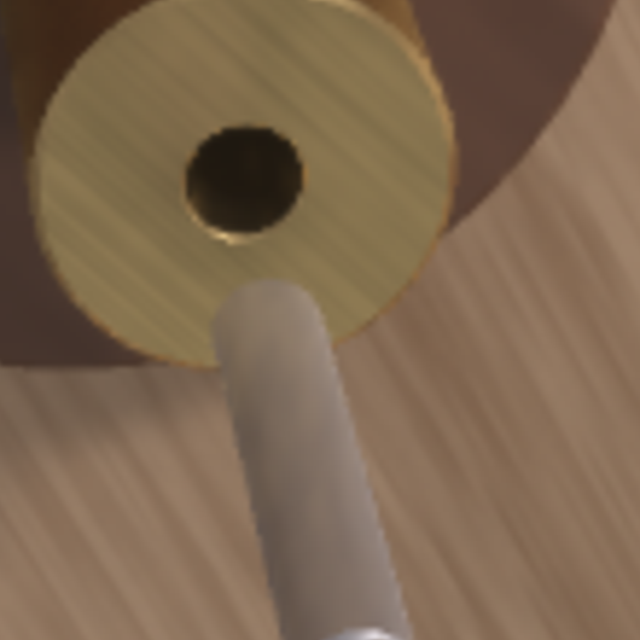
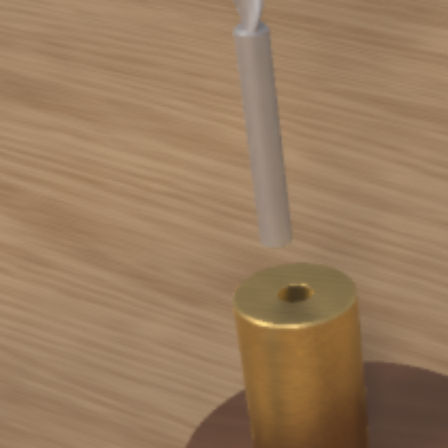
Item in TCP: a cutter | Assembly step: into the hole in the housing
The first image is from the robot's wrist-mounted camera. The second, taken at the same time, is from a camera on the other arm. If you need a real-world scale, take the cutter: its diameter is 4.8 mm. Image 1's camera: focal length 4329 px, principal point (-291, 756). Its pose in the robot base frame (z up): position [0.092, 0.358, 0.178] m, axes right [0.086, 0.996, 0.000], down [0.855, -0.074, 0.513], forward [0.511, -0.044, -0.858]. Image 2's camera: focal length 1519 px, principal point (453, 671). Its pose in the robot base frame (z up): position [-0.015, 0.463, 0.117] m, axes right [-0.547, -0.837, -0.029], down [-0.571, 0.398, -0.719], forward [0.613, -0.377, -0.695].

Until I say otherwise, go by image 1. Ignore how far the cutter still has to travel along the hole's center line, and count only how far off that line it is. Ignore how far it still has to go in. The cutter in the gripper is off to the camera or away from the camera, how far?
Away from the camera, 3.8 mm.
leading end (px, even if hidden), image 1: (265, 325)
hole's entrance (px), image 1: (244, 183)
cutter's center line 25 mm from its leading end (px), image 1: (337, 603)
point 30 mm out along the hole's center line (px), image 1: (327, 496)
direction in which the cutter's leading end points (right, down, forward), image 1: [0.00, -0.51, 0.86]
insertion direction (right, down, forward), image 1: [0.00, -0.51, 0.86]
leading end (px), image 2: (276, 242)
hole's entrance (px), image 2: (294, 292)
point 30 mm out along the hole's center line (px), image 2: (272, 97)
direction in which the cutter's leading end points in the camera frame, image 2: [0.03, 0.72, 0.69]
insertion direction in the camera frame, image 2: [0.03, 0.72, 0.69]
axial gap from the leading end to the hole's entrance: 6.6 mm
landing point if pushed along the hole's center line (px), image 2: (281, 282)
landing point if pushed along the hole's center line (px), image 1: (249, 262)
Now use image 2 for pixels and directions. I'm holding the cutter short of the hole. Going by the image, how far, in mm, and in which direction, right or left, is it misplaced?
1.8 mm, left
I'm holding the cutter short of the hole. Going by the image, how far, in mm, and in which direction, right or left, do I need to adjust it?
1.8 mm, right
